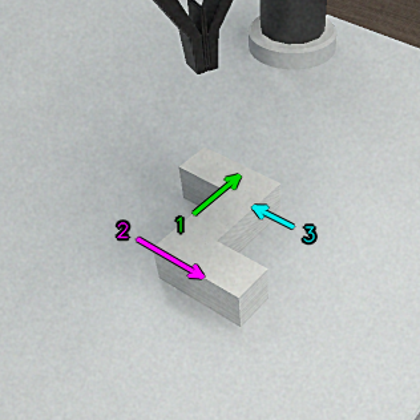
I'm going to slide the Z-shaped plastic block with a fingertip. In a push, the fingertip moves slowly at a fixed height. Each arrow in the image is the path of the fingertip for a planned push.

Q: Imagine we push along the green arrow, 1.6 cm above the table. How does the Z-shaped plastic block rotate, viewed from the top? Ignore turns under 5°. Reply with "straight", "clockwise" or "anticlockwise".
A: clockwise
